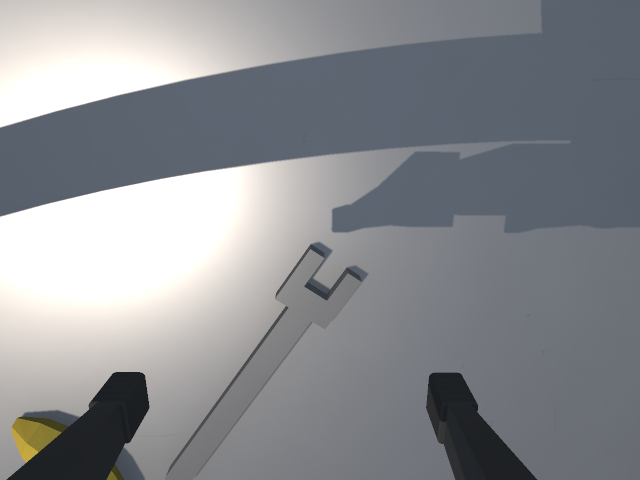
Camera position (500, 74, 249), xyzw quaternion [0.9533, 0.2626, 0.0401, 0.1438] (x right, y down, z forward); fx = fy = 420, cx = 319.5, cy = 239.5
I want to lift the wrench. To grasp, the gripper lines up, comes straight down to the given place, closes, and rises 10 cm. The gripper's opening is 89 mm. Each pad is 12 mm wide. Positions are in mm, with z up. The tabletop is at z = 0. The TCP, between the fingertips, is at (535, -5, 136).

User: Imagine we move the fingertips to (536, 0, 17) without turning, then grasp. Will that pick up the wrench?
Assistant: No.
